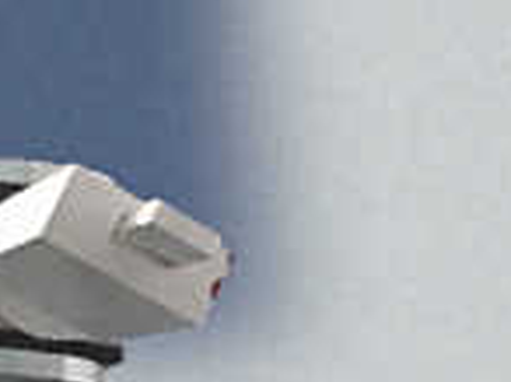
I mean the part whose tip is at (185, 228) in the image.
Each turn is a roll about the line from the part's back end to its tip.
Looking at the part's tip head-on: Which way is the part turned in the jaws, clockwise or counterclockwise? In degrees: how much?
clockwise, 21°
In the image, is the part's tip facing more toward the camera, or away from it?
toward
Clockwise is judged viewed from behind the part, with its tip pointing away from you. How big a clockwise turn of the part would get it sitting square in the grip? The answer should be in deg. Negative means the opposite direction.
21
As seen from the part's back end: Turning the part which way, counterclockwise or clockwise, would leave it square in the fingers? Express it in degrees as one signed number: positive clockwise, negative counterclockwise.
21
